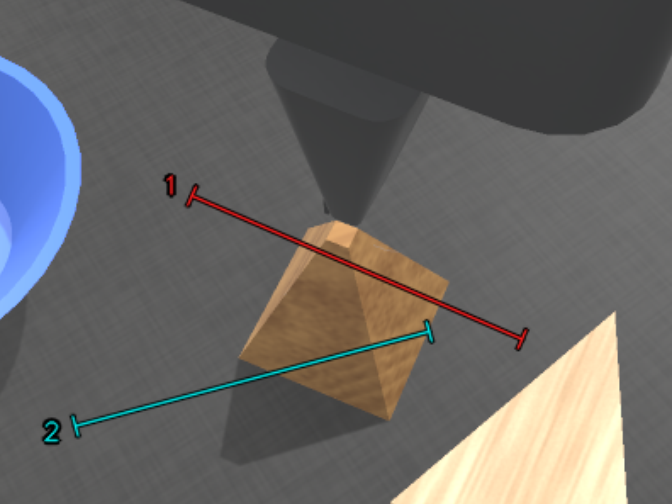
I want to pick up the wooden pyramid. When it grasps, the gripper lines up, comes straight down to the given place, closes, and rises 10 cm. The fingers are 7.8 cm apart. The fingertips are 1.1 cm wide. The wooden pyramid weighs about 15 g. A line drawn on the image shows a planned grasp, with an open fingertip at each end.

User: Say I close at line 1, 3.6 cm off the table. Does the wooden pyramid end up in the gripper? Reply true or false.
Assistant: true
